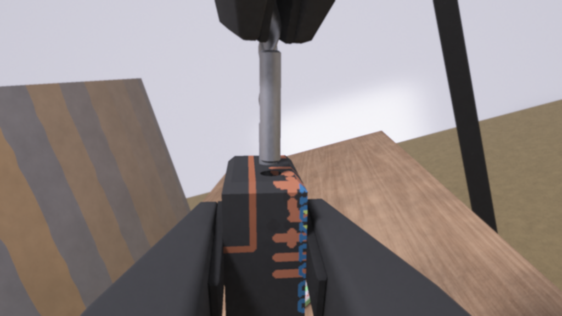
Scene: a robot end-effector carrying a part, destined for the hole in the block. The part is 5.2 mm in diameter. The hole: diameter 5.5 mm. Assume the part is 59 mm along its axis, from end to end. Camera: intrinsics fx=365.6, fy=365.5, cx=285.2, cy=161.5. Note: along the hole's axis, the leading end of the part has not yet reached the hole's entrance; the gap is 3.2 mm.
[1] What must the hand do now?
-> It's lined up and straight, so push it straight in.
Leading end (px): (270, 160)
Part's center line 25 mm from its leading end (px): (270, 58)
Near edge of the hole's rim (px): (270, 176)
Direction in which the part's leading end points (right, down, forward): [-0.01, 0.97, 0.23]
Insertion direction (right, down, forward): [-0.01, 0.97, 0.23]
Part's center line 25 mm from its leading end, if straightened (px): (270, 58)
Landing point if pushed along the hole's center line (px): (270, 173)
